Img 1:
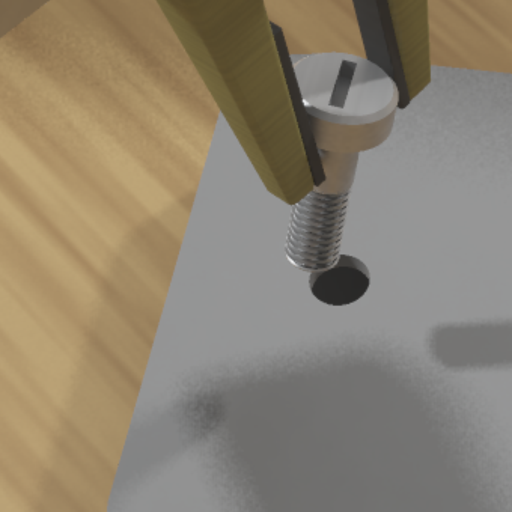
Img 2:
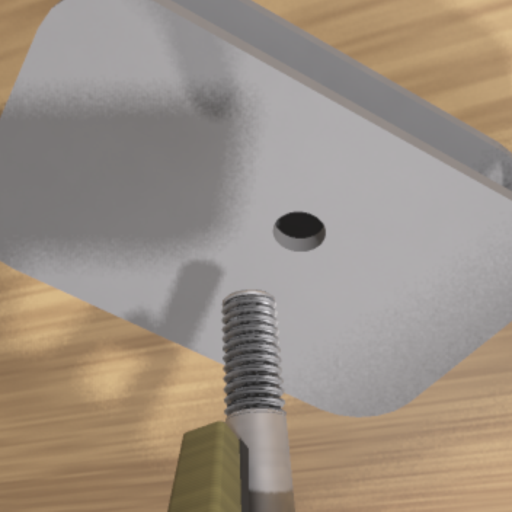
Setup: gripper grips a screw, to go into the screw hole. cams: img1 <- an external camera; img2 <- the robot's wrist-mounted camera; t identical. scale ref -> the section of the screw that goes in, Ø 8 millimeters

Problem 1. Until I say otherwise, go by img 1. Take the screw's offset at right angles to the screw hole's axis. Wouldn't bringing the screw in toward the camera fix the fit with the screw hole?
No

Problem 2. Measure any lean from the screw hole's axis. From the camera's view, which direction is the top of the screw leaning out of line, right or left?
Right

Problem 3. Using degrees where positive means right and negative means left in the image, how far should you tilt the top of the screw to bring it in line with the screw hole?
-15°

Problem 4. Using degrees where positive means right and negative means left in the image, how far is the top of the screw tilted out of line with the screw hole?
15°

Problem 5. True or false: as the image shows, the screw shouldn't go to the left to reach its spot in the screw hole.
True

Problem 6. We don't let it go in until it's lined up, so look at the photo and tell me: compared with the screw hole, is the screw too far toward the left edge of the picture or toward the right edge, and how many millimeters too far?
Toward the left edge, 3.4 mm

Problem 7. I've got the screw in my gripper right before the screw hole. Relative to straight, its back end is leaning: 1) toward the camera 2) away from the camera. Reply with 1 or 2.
2
